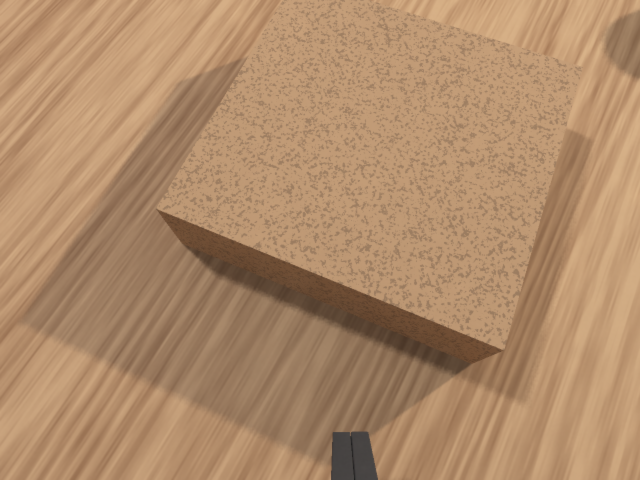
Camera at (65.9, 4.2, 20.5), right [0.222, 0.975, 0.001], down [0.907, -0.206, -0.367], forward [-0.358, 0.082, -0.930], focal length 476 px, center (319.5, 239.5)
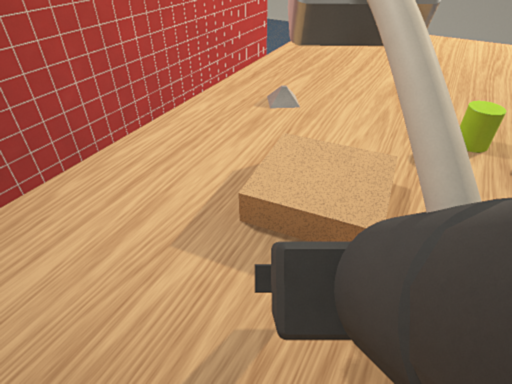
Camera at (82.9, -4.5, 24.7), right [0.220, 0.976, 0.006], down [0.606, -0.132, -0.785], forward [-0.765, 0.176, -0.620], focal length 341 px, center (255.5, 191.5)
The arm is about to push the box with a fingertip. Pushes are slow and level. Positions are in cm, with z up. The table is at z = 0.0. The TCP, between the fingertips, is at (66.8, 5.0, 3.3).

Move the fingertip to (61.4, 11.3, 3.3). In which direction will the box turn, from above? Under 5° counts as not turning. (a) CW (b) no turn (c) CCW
c

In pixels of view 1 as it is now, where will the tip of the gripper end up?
(474, 262)
